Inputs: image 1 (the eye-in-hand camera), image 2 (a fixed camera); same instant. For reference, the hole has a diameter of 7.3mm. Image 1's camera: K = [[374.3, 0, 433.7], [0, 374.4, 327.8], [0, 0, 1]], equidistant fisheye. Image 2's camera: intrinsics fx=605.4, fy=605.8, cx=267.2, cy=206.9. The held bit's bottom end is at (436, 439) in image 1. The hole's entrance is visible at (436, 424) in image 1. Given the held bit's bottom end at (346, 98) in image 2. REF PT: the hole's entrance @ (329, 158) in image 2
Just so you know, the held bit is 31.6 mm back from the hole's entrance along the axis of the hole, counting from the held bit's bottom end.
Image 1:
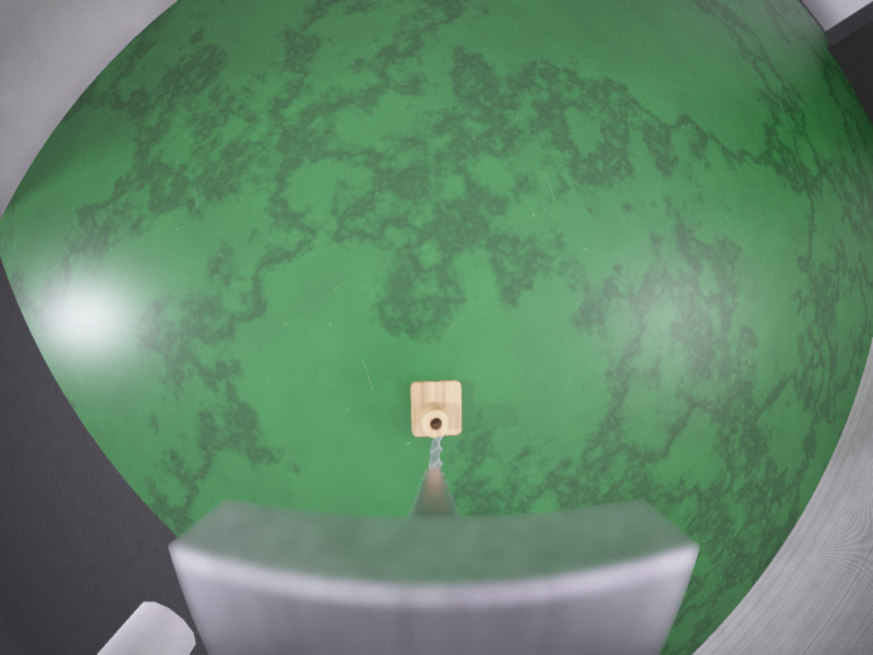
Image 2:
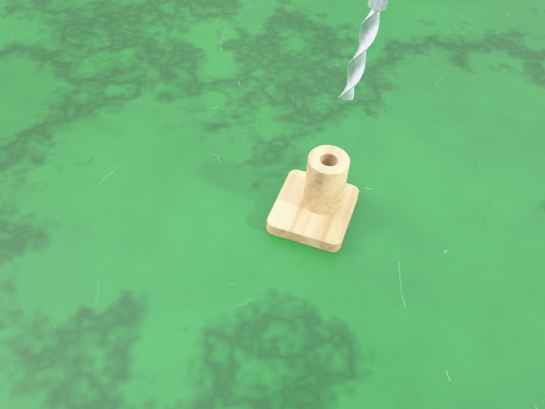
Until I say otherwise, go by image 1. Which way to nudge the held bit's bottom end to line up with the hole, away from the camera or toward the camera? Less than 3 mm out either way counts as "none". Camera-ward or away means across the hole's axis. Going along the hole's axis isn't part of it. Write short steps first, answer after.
Image 1: leading end at (436, 439), hole at (436, 424)
Image 2: leading end at (346, 98), hole at (329, 158)
Let g be the gap along the axis, d the offset away from image 1's camera, and s the offset to the right in image 1
s ≈ -2.5 mm
In image 1 it looks 7.3 mm out along the axis: 0.27 g + 0.96 d + 0.02 s = 7.3
In image 2 it looks 22.6 mm out along the axis: 0.73 g + 0.68 d - 0.1 s = 22.6
Solving: g = 31.8 mm, d = -1.3 mm
So: none

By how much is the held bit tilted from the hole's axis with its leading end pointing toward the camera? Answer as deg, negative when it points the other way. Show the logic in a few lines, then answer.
Leading end at (436, 439)
20 mm back along its center line: (436, 456)
If it were straight, that would be at (441, 452)
The difference has a component of 2.5 px away from the camera
At about 2.07 px/mm, that's 2.5 / 2.07 = 1.2 mm
Its back end leans asin(1.2 / 20) = 3° that way, so its leading end points toward the camera
So: 3

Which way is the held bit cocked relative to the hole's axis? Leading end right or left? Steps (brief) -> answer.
Leading end at (436, 439)
20 mm back along its center line: (436, 456)
If it were straight, that would be at (441, 452)
The difference has a component of 6.4 px left
At about 2.24 px/mm, that's 6.4 / 2.24 = 2.9 mm
Its back end leans asin(2.9 / 20) = 8° that way, so its leading end points right
So: right
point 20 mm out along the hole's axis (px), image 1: (440, 433)
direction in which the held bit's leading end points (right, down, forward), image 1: [0.03, -0.10, 0.99]
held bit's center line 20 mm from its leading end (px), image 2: (362, 49)
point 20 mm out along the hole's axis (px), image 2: (335, 120)
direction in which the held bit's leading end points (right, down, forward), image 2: [-0.18, 0.70, 0.69]
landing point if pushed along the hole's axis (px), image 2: (335, 160)
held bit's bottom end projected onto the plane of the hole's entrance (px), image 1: (431, 424)
